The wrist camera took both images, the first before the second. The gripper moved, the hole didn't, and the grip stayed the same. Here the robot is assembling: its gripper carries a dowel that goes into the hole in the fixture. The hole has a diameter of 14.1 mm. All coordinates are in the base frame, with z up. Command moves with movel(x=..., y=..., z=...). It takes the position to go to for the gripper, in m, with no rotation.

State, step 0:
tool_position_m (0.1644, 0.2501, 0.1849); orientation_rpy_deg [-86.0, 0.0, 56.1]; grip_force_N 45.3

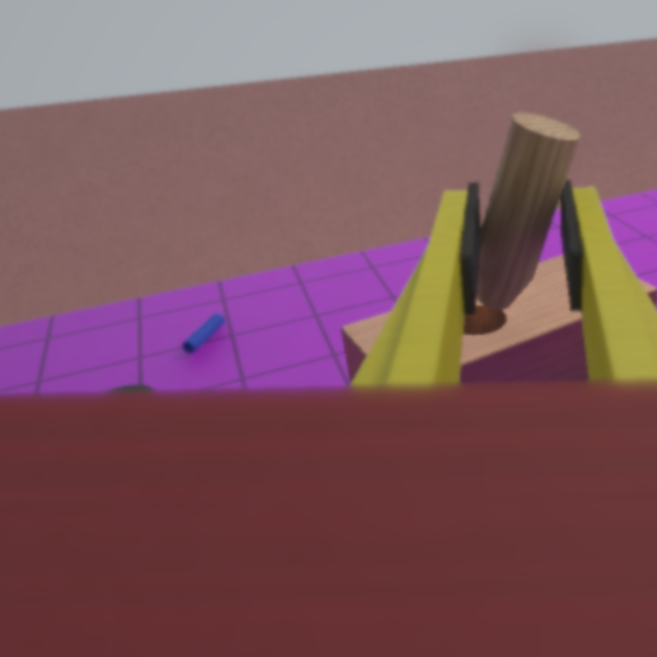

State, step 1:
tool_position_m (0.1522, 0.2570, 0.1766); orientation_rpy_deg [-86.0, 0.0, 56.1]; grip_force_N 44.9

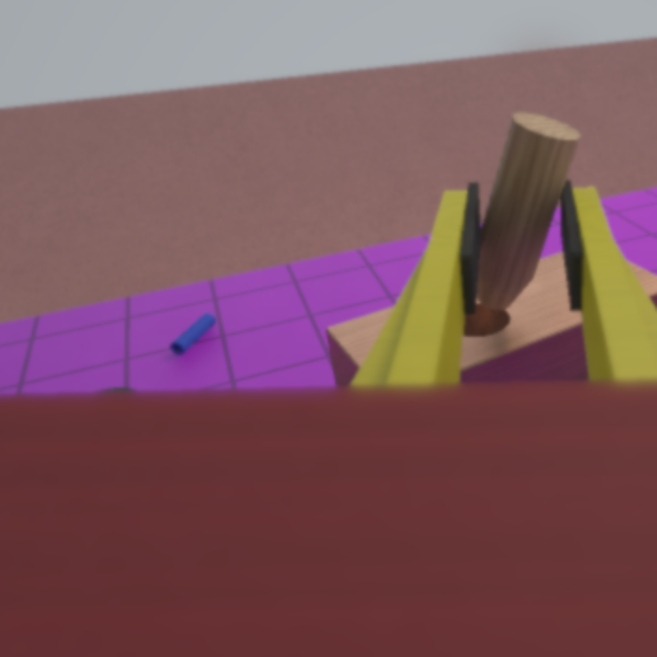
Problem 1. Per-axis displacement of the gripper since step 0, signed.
(-0.0122, 0.0069, -0.0083)
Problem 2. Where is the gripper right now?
(0.1522, 0.2570, 0.1766)
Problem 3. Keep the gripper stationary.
movel(x=0.1522, y=0.2570, z=0.1766)
